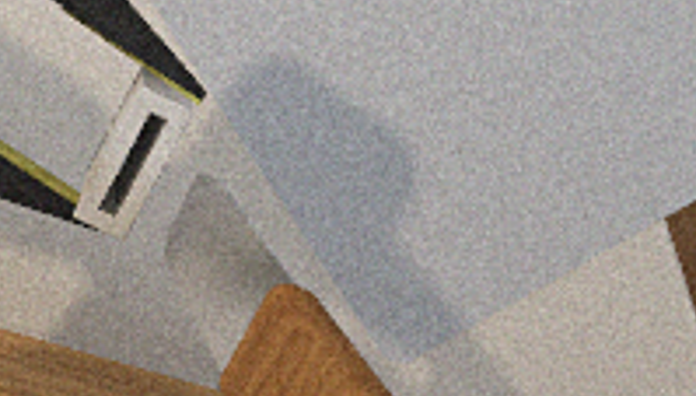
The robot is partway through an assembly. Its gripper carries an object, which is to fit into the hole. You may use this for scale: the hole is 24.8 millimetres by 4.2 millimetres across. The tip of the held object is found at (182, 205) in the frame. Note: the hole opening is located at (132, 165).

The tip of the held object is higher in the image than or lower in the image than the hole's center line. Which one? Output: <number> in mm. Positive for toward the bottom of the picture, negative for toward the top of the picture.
8.4
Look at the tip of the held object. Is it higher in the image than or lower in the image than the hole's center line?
lower
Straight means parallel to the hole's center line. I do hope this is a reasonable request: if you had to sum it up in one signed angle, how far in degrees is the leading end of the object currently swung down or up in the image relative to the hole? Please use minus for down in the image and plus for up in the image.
+5°
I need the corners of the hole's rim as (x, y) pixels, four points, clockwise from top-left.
(150, 112), (167, 121), (115, 218), (98, 209)
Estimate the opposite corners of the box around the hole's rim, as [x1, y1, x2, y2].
[98, 112, 167, 218]
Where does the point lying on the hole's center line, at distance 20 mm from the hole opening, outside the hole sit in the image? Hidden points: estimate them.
(129, 188)
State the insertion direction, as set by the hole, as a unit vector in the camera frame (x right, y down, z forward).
[0.05, -0.27, 0.96]
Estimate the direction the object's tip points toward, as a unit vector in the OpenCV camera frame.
[-0.15, -0.35, 0.92]
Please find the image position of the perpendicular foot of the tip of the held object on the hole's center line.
(132, 167)
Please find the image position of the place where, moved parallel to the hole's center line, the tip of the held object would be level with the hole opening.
(182, 203)
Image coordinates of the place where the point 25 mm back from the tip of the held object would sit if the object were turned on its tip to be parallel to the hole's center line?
(183, 238)
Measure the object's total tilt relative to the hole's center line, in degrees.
13
